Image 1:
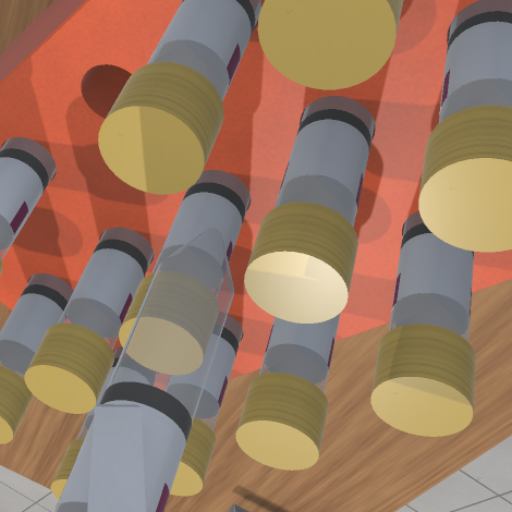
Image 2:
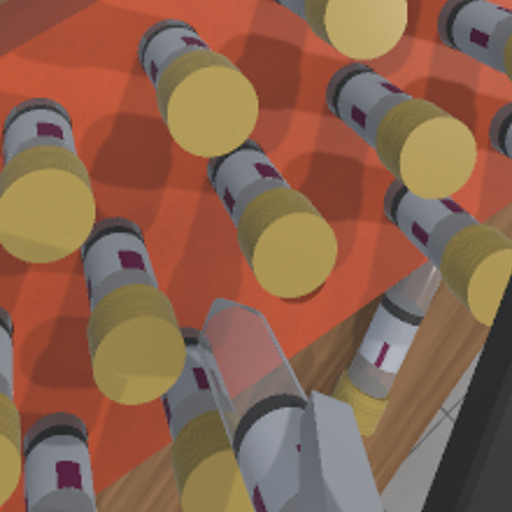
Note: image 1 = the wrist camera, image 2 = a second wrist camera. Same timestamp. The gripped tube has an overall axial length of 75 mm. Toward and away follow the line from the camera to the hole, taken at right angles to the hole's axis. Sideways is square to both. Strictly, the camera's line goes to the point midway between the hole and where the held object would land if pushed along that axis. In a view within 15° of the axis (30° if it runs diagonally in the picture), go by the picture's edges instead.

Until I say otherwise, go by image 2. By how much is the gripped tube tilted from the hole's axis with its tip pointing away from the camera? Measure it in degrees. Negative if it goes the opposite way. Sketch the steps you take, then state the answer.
Tip at x=219, y=306
30 mm back along its center line: x=263, y=406
If it were straight, that would be at x=263, y=406
The difference has a component of 0.0 px further from the camera
At about 5.51 px/mm, that's 0.0 / 5.51 = 0.0 mm
Its rear end leans asin(0.0 / 30) = 0° that way
Answer: 0
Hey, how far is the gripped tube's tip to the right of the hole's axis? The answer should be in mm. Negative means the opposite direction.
-17.2
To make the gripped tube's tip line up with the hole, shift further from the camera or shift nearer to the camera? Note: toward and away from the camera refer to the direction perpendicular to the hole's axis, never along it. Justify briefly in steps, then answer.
Image 2: tip at x=219, y=306, hole at x=299, y=275
Image 1: tip at x=213, y=234, hole at x=112, y=94
Let g be the gap along the axis, d the offset away from image 2's camera, and s the offset to the right in image 2
s ≈ -17.2 mm
In image 2 it looks -4.1 mm out along the axis: 0.55 g + 0.83 d + 0.06 s = -4.1
In image 1 it looks 11.6 mm out along the axis: 0.65 g - 0.23 d + 0.72 s = 11.6
Solving: g = 28.8 mm, d = -22.8 mm
Answer: Further
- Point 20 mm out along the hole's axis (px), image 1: x=76, y=155
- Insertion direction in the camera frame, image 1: [0.33, -0.66, 0.67]
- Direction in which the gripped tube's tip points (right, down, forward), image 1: [0.33, -0.66, 0.67]
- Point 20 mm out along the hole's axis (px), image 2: x=329, y=322
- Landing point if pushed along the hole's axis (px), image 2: x=189, y=237
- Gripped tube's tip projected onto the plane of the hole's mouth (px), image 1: x=250, y=134
